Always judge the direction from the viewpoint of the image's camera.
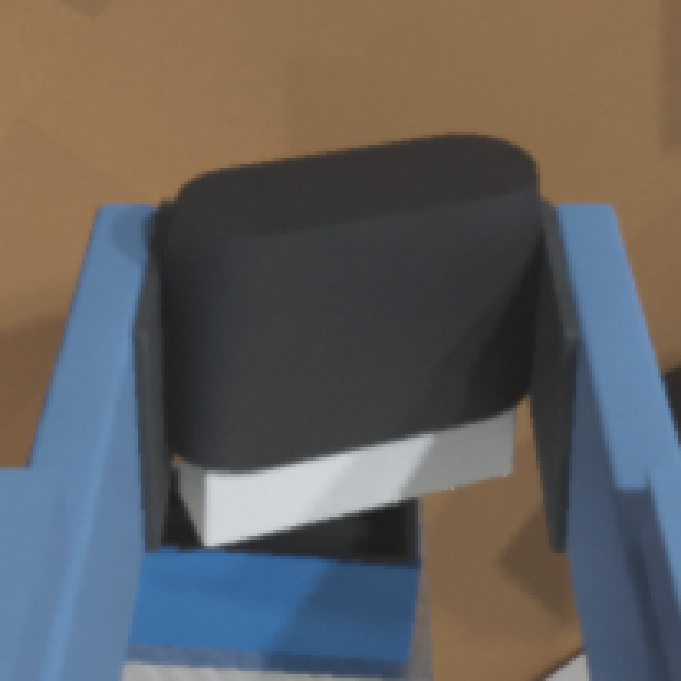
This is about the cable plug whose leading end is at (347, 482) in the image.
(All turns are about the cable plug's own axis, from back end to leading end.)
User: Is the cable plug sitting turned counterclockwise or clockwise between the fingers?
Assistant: counterclockwise
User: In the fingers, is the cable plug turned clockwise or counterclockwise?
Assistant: counterclockwise
